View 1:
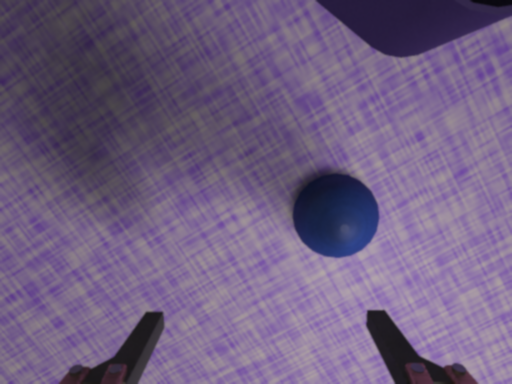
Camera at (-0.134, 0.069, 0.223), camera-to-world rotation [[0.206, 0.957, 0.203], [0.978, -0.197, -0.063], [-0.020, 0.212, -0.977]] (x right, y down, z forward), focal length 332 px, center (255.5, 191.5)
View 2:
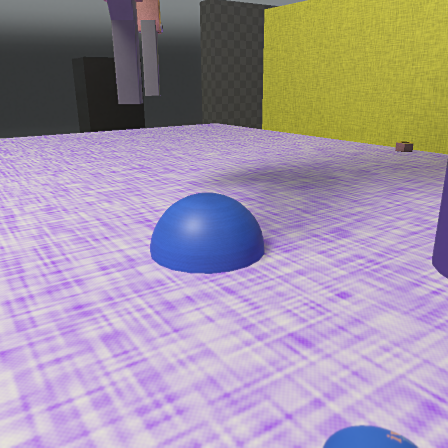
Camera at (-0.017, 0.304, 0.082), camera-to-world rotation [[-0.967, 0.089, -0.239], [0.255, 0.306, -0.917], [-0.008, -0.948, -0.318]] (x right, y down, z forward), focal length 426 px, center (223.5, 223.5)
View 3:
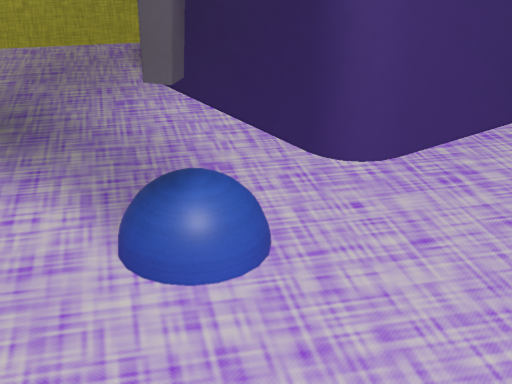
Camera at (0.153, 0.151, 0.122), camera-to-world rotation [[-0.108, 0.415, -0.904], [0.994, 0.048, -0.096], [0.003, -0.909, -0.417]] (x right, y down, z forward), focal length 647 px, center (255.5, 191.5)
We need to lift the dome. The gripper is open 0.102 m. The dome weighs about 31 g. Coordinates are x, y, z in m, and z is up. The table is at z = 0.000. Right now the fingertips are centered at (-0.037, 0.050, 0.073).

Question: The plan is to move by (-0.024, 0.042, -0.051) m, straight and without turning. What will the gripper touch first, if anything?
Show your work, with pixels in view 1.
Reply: Path of the gripper's tip: (264, 319) to (321, 226)
Height above the table: 0.073 m to 0.022 m
Nothing is in the way.
Answer: Nothing
